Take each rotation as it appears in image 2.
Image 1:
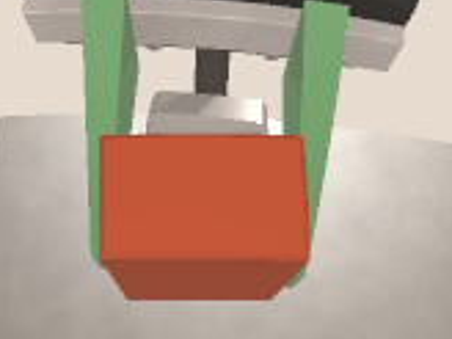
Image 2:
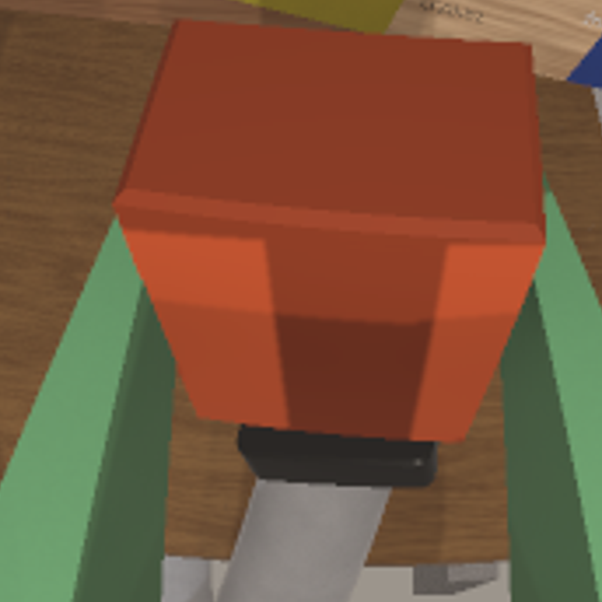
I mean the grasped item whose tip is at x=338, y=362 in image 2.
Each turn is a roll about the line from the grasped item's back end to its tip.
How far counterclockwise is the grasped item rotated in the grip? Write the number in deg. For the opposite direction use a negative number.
-6

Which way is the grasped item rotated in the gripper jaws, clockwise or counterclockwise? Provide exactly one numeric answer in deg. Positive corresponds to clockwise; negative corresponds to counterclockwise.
6
